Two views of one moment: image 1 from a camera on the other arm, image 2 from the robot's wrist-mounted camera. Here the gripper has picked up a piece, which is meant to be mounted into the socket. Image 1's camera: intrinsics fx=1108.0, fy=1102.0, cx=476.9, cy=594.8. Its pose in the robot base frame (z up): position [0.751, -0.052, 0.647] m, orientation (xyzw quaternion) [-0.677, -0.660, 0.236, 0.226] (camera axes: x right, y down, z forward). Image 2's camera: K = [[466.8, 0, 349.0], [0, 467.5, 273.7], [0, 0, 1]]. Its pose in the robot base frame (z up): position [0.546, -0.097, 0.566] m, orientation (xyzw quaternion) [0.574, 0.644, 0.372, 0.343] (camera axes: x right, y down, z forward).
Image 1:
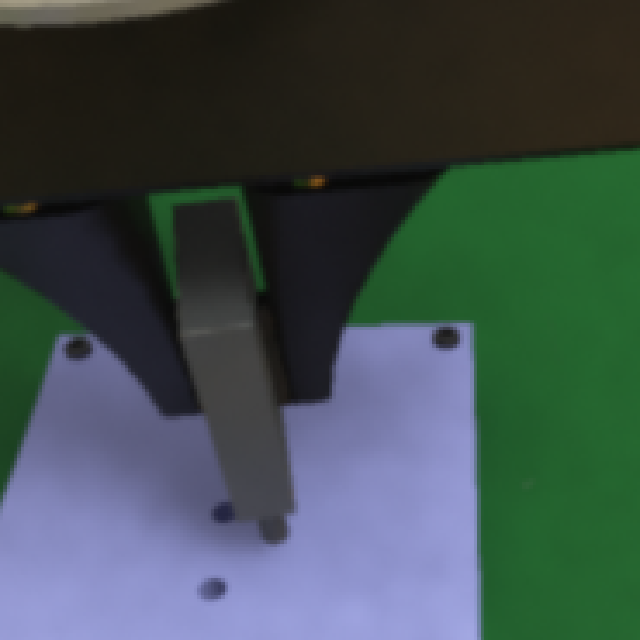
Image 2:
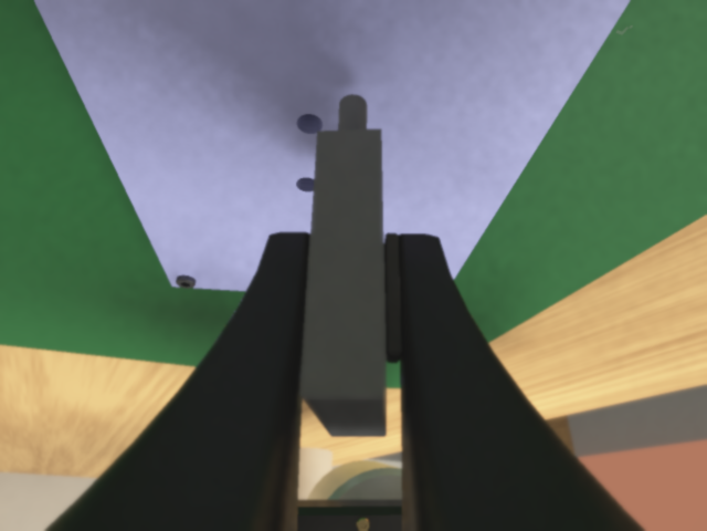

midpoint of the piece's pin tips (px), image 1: (271, 498)
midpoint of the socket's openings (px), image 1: (219, 549)
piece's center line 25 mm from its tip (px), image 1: (245, 398)
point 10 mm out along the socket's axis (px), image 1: (207, 512)
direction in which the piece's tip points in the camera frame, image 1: [0.02, 0.58, 0.81]
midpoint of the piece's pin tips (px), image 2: (356, 139)
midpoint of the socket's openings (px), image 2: (308, 156)
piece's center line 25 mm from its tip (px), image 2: (354, 253)
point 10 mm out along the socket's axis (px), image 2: (305, 194)
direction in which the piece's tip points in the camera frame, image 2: [0.02, -0.89, 0.45]
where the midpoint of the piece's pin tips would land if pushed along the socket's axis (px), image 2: (356, 127)
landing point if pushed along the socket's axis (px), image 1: (274, 510)
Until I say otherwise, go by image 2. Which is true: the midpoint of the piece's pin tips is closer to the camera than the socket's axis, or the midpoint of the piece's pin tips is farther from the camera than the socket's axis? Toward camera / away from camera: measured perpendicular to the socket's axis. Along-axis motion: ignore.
closer
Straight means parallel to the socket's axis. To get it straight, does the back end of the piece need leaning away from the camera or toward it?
Toward the camera
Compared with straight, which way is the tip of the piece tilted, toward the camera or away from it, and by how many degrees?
Toward the camera, 2.3°
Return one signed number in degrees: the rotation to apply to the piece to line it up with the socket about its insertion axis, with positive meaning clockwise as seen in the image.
10.2
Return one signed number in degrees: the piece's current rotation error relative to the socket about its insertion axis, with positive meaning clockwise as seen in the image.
-10.2
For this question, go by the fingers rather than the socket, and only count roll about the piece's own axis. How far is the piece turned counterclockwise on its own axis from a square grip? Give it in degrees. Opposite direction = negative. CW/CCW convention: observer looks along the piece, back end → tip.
4.1
